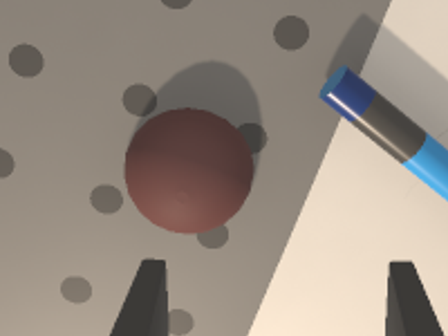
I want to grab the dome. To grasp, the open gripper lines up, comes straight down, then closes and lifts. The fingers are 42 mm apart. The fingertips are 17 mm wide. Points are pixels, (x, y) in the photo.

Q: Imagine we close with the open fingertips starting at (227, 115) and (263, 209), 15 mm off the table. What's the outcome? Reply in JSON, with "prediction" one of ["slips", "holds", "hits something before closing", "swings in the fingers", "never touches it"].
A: {"prediction": "slips"}
